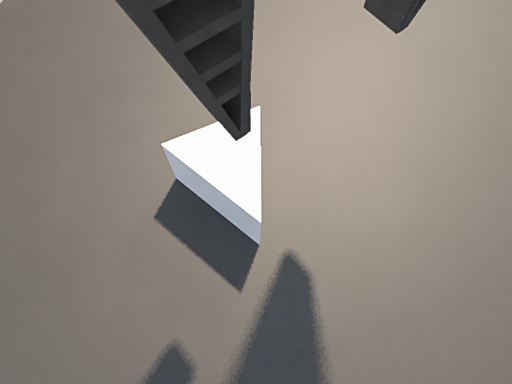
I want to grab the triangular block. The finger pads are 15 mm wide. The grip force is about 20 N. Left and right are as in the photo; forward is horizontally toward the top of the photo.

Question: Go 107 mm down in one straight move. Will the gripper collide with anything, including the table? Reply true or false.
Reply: true
